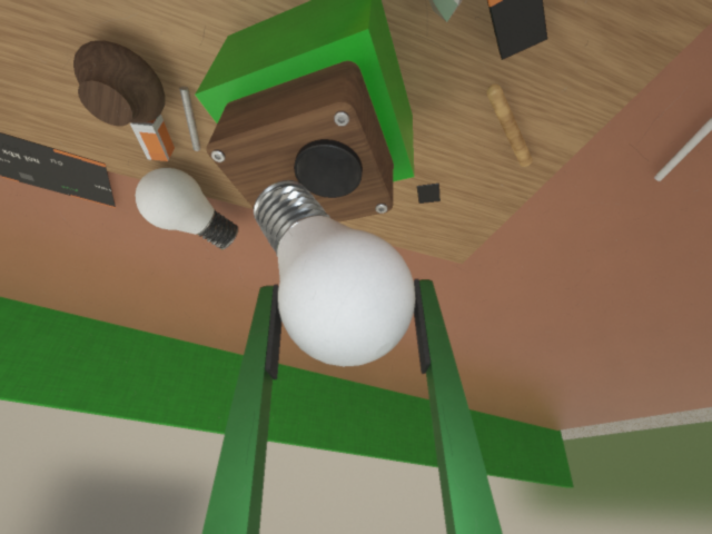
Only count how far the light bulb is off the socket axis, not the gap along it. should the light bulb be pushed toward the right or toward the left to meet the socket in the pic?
toward the right
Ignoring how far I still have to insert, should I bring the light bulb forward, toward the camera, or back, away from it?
I should bring it forward.
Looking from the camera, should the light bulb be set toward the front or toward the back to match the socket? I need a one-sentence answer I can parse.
It should be set toward the front.
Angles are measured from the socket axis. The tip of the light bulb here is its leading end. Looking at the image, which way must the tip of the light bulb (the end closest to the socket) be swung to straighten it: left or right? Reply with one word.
right
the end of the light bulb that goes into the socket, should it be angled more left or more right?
right
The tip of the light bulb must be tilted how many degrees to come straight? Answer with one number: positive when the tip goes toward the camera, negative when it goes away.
+15°
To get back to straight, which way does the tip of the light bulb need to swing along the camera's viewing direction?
Toward the camera
